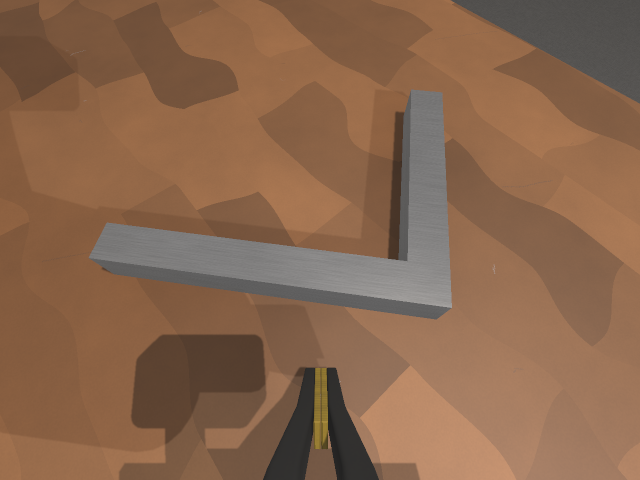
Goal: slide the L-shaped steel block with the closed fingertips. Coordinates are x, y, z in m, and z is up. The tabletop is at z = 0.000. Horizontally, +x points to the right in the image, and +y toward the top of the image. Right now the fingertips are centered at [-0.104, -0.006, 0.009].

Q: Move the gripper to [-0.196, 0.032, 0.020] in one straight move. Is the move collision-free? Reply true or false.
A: true

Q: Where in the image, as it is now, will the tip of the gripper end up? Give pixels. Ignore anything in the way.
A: [118, 285]

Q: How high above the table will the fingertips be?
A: 0.020 m
